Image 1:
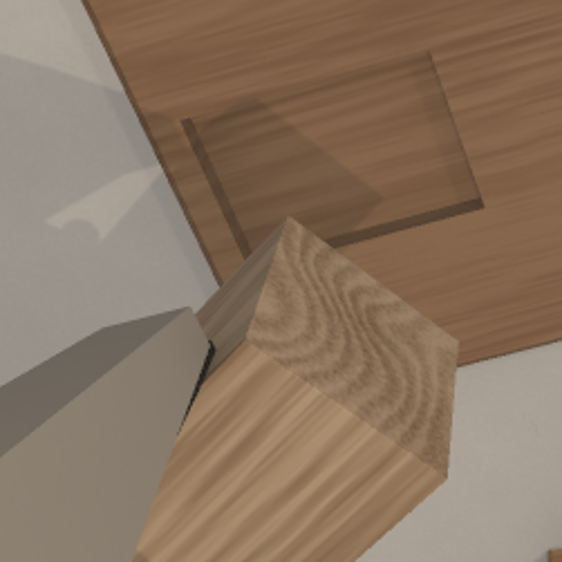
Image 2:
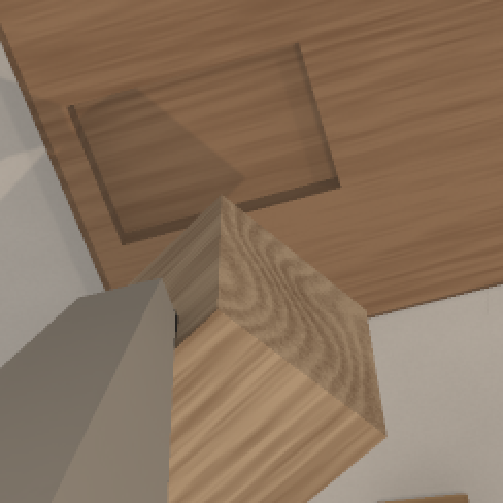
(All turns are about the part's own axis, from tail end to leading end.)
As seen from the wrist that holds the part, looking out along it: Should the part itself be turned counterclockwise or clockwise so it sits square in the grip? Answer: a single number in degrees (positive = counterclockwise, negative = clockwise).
-31
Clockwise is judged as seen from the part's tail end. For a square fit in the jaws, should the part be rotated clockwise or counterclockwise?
Clockwise
